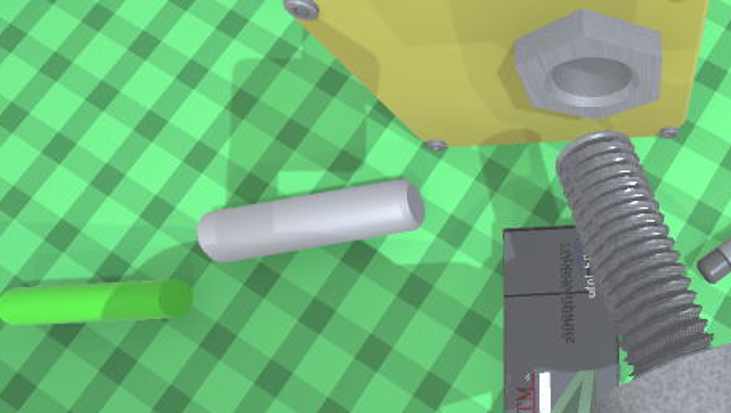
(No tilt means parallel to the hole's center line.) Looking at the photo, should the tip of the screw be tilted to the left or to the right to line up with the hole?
To the right.
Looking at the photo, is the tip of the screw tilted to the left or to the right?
To the left.
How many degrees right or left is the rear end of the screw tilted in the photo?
17° right.
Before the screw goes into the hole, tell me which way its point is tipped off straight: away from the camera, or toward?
Away
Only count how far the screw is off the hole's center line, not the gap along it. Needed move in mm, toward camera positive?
-6.7 mm
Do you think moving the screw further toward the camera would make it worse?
Yes
